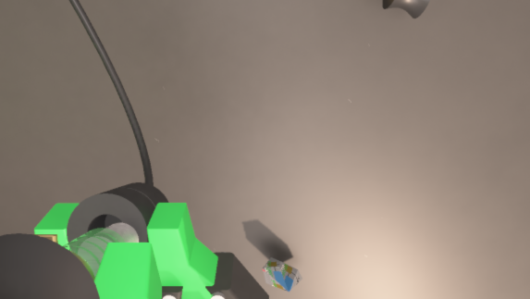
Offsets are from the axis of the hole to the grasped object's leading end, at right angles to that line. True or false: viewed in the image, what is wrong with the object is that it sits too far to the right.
True

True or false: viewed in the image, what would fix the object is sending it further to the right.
False

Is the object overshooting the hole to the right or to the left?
right

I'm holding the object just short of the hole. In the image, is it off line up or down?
down
